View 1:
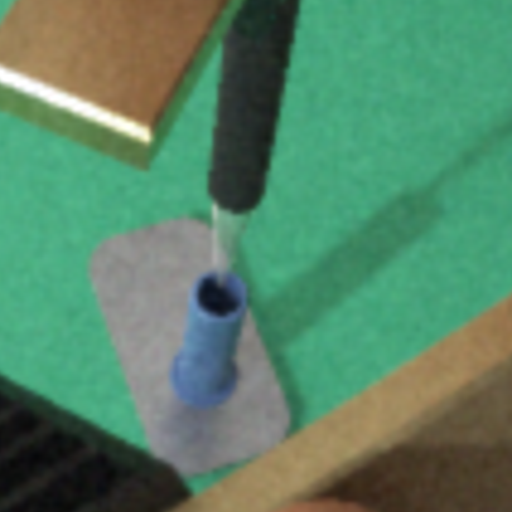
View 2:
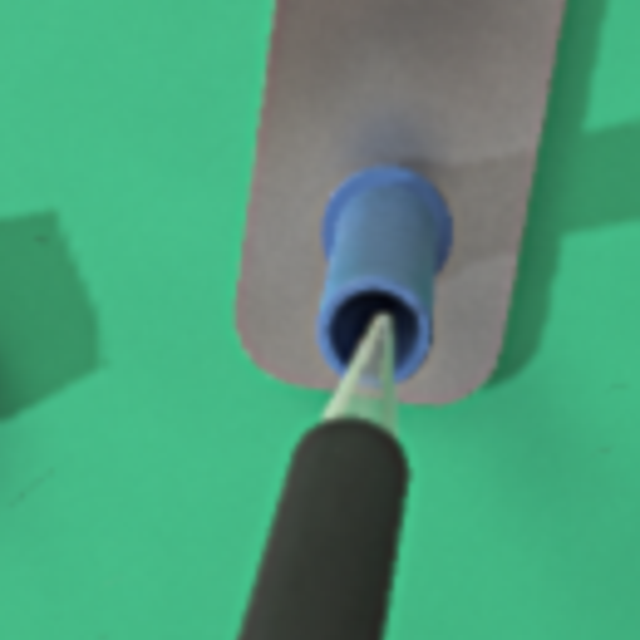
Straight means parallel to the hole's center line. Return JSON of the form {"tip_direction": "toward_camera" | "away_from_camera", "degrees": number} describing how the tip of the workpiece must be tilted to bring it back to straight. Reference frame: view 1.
{"tip_direction": "toward_camera", "degrees": 3}
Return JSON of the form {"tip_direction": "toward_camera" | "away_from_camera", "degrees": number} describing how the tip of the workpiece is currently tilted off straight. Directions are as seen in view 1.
{"tip_direction": "away_from_camera", "degrees": 3}
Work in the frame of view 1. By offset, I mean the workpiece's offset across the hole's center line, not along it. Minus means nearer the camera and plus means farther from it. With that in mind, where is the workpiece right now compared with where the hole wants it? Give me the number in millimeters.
+2.1 mm
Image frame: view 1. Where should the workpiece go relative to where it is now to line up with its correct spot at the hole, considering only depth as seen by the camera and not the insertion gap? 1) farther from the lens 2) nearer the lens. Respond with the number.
2
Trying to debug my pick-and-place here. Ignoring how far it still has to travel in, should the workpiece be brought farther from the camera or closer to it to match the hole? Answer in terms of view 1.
Closer
